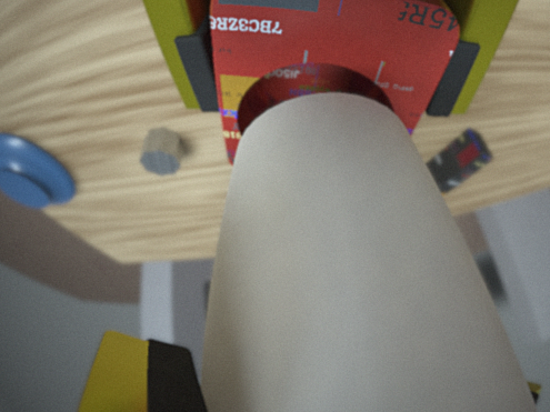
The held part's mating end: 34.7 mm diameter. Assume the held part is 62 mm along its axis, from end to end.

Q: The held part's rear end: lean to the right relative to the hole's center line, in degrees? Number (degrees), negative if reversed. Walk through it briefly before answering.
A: Tip at (324, 164)
30 mm back along its center line: (347, 318)
If it were straight, that would be at (326, 322)
The difference has a component of 20.6 px to the right
At about 6.73 px/mm, that's 20.6 / 6.73 = 3.1 mm
Its rear end leans asin(3.1 / 30) = 6° that way, so its tip points to the left
Answer: 6

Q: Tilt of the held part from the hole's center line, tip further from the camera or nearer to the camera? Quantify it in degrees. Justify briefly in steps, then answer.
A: Tip at (324, 164)
30 mm back along its center line: (347, 318)
If it were straight, that would be at (326, 322)
The difference has a component of 2.0 px nearer to the camera
At about 0.87 px/mm, that's 2.0 / 0.87 = 2.3 mm
Its rear end leans asin(2.3 / 30) = 4° that way, so its tip points further from the camera
Answer: 4° further

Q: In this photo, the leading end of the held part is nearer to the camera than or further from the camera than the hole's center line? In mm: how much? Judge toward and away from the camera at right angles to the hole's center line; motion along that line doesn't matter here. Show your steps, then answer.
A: Tip at (324, 164), hole at (315, 128)
Gap along the axis ≈ 12.7 mm
Pushed straight in, it lands at (324, 118)
Its miss has a component of 10.1 px nearer to the camera
Scale that way ≈ 3.04 px/mm
Offset = 10.1 / 3.04 = 3.3 mm
Answer: 3.3 mm nearer

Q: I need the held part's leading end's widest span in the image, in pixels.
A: 174

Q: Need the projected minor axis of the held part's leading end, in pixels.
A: 116

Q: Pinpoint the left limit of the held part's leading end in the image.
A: (237, 169)

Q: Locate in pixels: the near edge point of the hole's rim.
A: (316, 62)

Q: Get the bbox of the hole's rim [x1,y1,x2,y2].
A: [236, 62, 394, 174]

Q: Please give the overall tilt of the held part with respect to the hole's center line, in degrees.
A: 7
